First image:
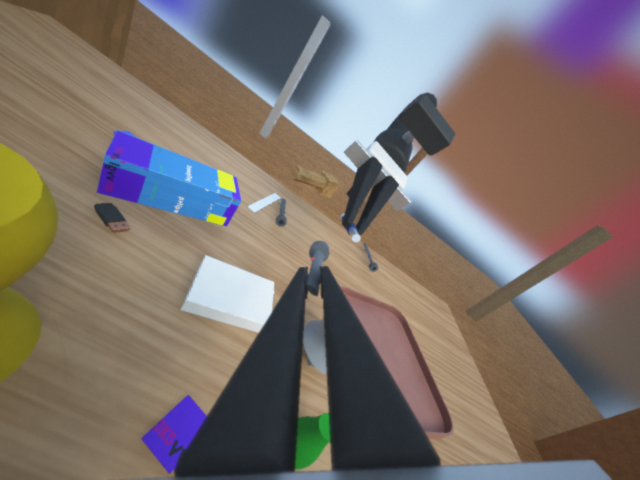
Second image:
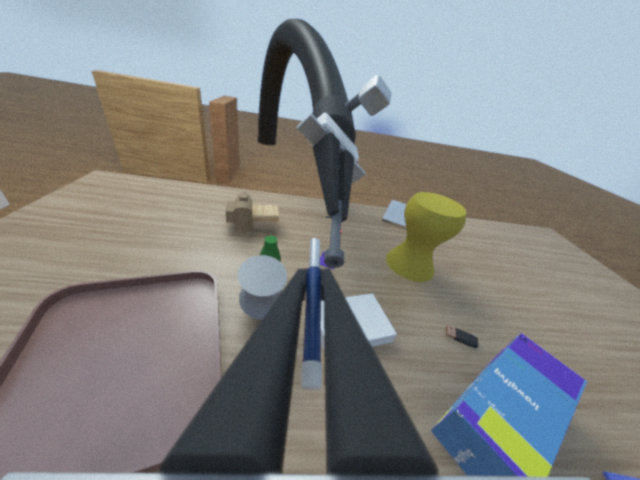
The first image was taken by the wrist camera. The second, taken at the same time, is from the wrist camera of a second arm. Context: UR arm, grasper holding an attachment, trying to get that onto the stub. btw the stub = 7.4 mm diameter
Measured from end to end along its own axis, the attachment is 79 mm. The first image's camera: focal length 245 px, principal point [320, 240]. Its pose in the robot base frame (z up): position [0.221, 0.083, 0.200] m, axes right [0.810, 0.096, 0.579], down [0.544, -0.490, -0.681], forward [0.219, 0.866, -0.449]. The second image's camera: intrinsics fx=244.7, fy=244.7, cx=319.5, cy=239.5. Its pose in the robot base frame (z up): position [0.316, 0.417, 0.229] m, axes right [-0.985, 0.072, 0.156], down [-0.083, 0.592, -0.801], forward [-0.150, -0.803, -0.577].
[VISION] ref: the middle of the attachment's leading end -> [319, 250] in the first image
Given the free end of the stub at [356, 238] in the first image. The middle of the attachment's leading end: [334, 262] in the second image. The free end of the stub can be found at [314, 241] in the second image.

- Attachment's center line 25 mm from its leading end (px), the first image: [318, 259]
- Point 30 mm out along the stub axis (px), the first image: [362, 249]
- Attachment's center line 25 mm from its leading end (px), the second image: [335, 239]
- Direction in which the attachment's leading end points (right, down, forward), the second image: [-0.08, 0.75, -0.66]
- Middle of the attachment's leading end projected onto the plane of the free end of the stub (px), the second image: [334, 264]
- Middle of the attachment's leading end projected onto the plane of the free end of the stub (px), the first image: [319, 249]
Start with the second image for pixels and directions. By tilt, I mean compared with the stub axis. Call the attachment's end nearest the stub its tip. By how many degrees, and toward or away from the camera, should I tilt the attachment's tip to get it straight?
2 degrees, away from the camera.
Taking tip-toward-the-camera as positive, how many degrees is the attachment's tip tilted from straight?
2 degrees
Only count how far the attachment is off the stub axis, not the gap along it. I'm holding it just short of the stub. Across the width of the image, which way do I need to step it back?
To the left.
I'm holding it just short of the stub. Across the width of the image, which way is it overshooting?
To the right.
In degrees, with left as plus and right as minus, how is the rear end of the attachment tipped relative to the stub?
-4°
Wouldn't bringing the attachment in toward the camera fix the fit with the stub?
Yes
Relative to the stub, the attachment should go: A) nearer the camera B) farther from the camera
A
